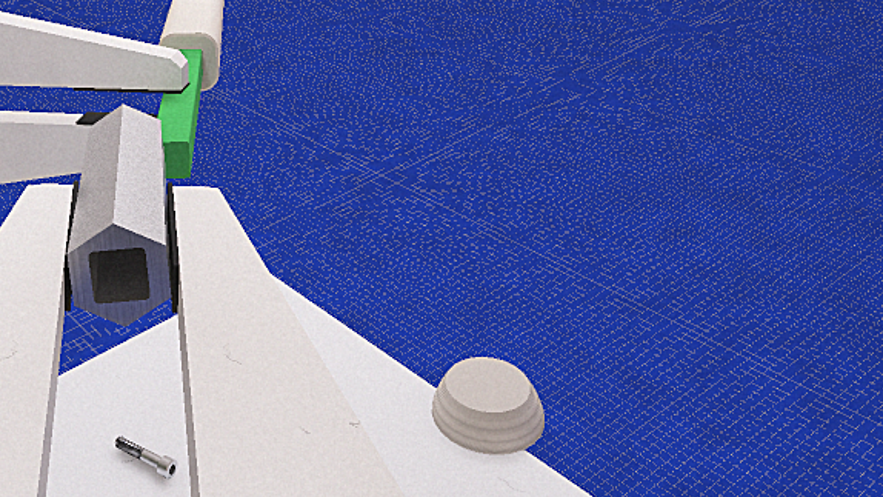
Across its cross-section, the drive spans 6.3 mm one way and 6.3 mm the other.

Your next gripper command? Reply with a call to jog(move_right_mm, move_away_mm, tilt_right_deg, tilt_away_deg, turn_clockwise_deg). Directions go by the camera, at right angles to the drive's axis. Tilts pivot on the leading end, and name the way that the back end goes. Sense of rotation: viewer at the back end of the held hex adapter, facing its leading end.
jog(7.6, 1.4, -5, 2, 3)
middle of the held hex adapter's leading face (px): (127, 142)
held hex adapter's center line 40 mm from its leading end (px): (121, 244)
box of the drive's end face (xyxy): [150, 141, 190, 178]
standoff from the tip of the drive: 0.1 cm
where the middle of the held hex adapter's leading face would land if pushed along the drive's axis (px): (127, 141)
